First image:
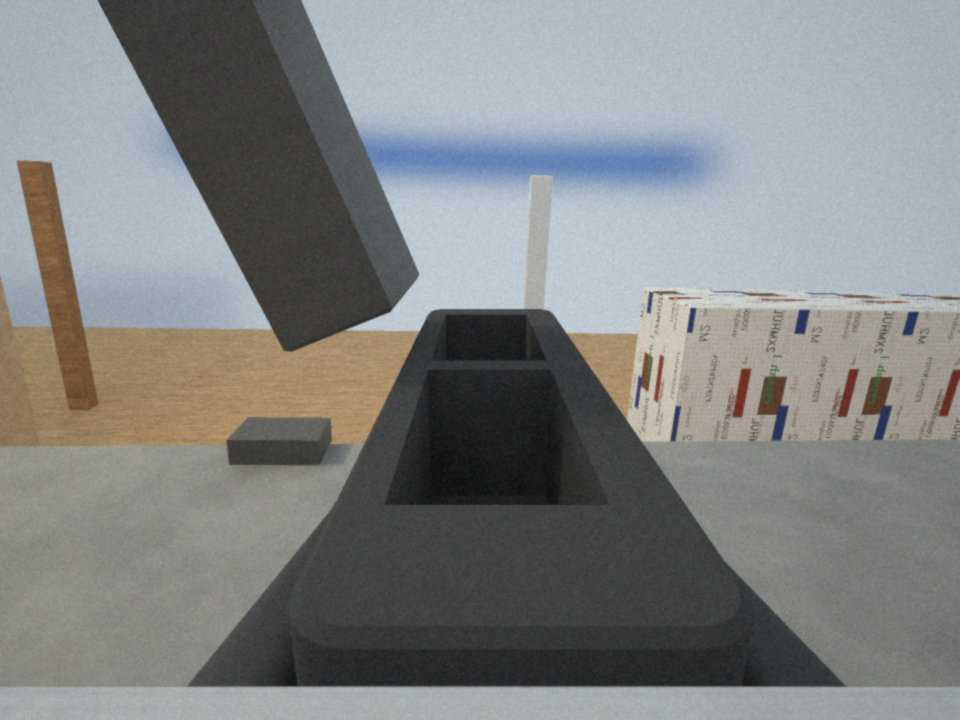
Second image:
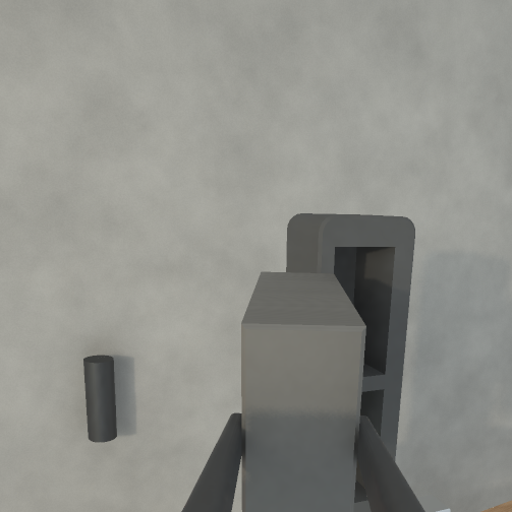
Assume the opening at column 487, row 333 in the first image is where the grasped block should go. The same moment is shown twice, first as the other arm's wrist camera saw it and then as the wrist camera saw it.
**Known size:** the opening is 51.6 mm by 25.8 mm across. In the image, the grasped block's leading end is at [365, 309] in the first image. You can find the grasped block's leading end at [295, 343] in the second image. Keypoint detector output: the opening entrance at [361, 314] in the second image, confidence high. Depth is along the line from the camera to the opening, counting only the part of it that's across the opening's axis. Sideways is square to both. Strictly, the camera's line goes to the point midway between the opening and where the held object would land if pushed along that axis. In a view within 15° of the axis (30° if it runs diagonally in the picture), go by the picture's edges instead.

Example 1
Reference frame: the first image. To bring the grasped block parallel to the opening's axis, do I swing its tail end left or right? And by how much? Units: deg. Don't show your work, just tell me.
22° right
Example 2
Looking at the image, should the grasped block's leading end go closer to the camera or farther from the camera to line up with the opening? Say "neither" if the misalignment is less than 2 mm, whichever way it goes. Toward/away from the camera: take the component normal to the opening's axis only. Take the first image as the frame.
Farther
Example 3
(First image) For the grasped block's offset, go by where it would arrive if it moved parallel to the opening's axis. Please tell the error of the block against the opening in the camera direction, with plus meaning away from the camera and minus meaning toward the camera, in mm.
-4 mm
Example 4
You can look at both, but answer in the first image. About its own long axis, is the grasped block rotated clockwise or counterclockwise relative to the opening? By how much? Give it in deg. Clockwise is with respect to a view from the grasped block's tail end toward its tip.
0°
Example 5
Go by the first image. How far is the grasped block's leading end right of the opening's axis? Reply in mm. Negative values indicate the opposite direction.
-32
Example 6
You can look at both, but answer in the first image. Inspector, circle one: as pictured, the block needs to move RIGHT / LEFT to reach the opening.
Right
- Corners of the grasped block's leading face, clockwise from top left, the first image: [291, 351], [347, 306], [417, 278], [390, 312]
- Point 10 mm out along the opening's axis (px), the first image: [487, 296]
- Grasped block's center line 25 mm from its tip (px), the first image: [320, 213]
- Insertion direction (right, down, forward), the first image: [0.00, 0.96, 0.28]
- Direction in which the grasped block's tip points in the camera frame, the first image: [0.37, 0.89, 0.27]
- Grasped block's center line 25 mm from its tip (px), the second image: [296, 364]
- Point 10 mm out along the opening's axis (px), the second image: [374, 319]
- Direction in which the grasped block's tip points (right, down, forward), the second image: [-0.01, -0.30, 0.95]
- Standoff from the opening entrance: 8 mm
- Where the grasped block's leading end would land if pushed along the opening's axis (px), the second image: [287, 338]
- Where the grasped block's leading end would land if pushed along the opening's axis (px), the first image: [367, 340]
